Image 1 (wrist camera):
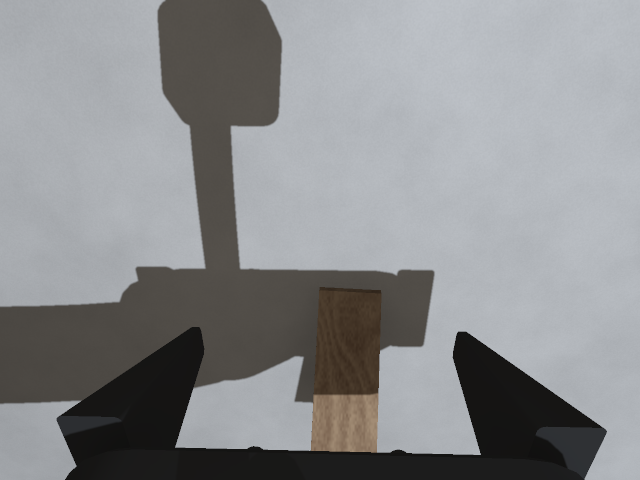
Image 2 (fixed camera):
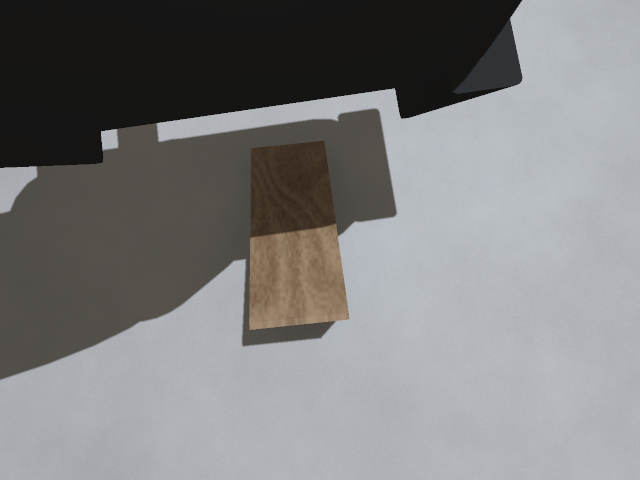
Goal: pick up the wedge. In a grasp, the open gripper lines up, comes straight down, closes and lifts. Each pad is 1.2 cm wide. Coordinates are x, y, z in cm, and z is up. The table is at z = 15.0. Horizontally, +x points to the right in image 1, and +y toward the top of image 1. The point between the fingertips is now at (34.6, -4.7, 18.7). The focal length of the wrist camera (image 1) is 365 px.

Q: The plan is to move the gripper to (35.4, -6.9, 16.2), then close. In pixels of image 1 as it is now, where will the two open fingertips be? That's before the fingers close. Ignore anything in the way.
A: (241, 340) and (448, 343)

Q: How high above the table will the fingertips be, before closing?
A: 1.2 cm

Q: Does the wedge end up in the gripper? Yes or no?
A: Yes

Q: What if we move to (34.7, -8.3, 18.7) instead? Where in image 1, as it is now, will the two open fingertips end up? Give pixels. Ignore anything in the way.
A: (214, 402) and (442, 407)

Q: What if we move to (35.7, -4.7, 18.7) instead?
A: (228, 339) and (481, 344)

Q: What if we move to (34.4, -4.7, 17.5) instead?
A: (206, 321) and (441, 325)
